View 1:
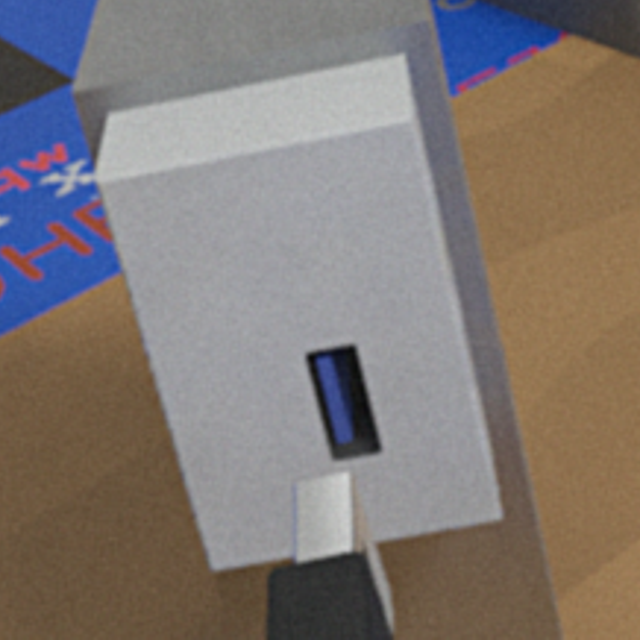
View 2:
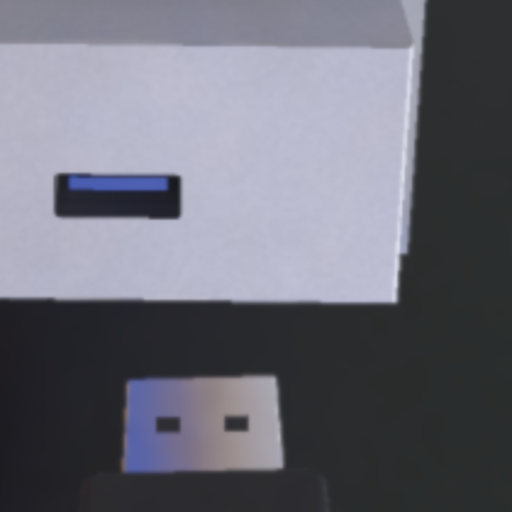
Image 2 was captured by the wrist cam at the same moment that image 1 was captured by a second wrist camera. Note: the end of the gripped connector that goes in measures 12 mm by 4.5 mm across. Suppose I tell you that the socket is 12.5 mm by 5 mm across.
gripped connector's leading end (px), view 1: [343, 538]
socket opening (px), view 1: [344, 403]
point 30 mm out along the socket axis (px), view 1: [353, 636]
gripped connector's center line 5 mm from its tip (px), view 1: [344, 583]
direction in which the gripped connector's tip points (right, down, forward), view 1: [0.01, -0.34, 0.94]
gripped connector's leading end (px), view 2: [202, 399]
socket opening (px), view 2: [117, 196]
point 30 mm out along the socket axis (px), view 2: [103, 401]
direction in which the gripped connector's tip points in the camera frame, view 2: [0.01, -0.34, 0.94]
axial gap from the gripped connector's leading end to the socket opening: 28.4 mm
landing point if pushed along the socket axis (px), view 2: [199, 205]
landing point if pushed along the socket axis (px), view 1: [335, 330]

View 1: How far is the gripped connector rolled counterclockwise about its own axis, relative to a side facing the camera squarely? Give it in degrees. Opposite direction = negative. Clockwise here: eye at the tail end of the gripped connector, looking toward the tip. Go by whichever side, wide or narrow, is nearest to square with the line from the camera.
+13

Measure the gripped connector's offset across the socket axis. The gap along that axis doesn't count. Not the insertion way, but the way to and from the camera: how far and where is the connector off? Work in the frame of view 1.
8.0 mm too close to the camera

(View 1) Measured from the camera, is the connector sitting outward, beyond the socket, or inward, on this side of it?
Inward

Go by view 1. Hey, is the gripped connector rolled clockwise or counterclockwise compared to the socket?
counterclockwise

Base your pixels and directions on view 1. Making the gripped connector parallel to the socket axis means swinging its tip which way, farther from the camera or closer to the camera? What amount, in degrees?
0 deg
